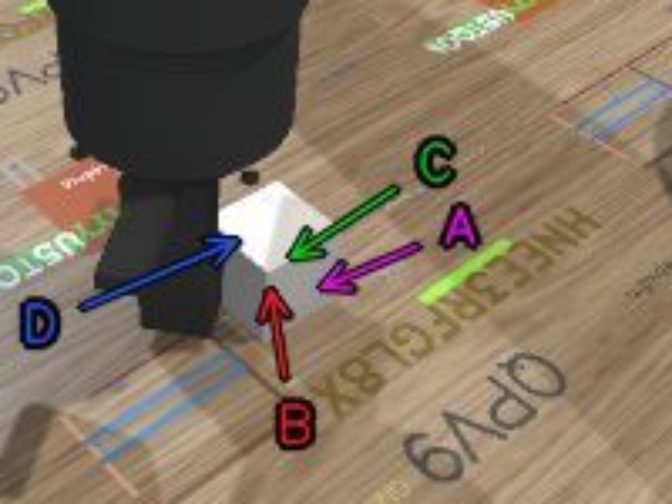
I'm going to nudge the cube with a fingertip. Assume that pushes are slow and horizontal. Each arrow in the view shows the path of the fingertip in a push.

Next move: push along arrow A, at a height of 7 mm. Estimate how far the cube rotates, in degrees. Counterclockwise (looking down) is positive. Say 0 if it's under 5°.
-33
